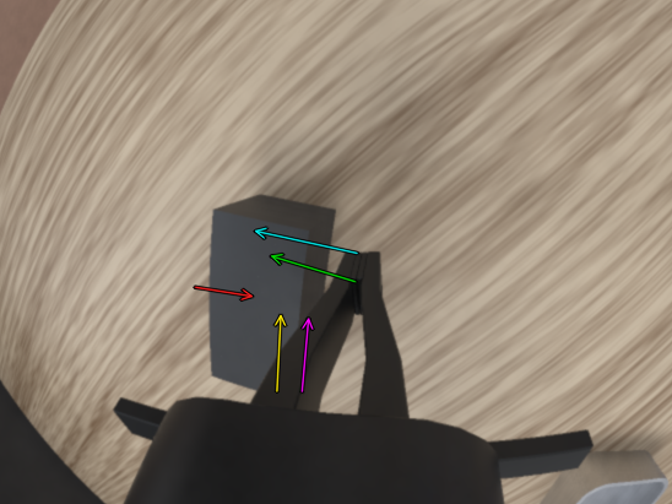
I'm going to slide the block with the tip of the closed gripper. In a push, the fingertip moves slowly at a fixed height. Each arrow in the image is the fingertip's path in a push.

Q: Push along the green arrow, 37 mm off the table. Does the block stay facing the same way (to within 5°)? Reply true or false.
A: false

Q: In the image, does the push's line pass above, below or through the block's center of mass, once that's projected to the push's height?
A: Above it

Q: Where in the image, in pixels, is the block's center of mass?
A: [271, 292]

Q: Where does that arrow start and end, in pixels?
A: From [355, 281] to [271, 256]
